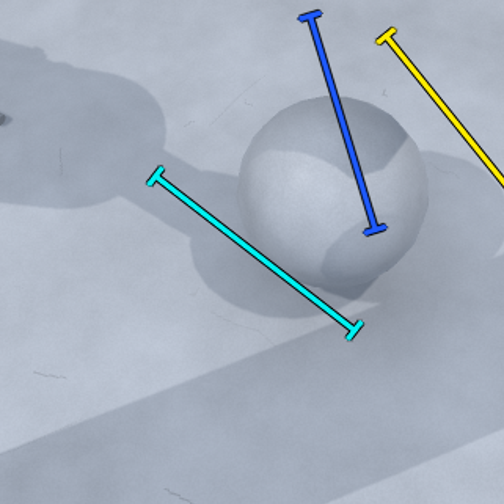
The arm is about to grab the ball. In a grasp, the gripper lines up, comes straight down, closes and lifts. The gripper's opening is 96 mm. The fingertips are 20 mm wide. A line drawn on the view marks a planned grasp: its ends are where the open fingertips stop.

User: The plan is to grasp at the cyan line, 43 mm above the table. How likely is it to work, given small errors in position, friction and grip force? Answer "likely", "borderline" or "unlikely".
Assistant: unlikely
